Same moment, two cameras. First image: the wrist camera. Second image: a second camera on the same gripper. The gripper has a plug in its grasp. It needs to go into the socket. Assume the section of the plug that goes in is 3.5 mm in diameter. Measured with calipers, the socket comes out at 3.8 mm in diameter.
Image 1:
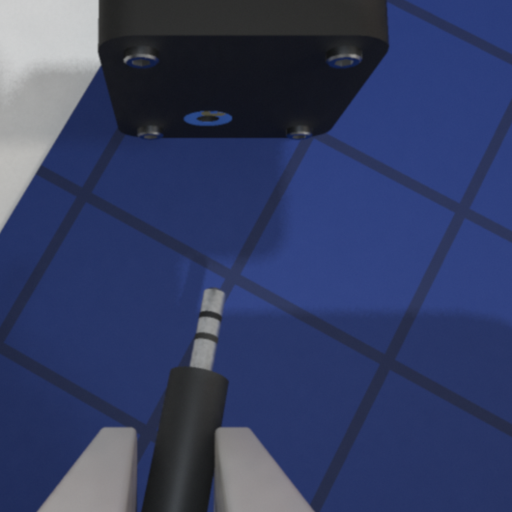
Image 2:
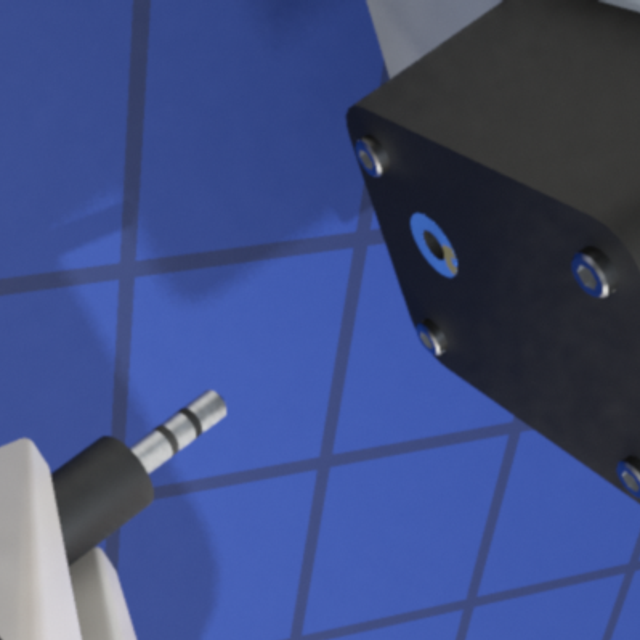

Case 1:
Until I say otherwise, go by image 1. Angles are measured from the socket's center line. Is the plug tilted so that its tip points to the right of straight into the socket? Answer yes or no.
yes
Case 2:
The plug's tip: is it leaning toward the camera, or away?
away
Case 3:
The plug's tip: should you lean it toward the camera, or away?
toward
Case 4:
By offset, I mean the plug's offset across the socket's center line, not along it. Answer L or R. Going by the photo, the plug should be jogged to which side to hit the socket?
L
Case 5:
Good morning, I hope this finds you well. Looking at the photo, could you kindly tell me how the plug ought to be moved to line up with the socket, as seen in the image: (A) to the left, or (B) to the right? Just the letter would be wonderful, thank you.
A
